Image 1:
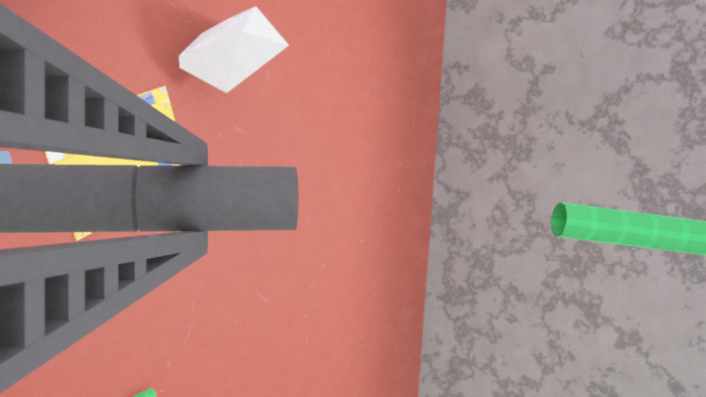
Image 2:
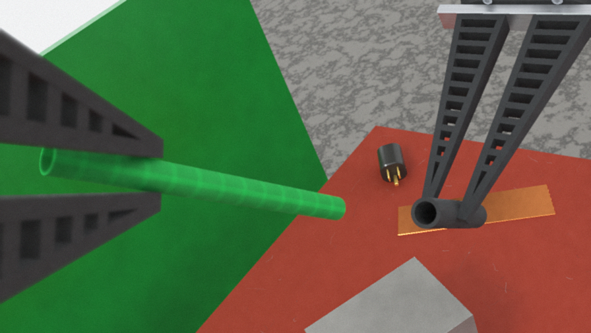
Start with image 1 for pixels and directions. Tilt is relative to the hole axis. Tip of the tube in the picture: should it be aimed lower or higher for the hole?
lower

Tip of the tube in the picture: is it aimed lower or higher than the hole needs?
higher

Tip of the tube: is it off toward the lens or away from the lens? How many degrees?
Away from the lens, 3.3°

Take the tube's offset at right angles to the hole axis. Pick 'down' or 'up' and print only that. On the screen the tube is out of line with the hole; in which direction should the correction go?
up

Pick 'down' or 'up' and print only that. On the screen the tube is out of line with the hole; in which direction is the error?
down

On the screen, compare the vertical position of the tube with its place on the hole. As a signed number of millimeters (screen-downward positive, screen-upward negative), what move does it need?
-5 mm

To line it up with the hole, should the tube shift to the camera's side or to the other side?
the camera's side

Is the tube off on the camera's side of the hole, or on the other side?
the other side
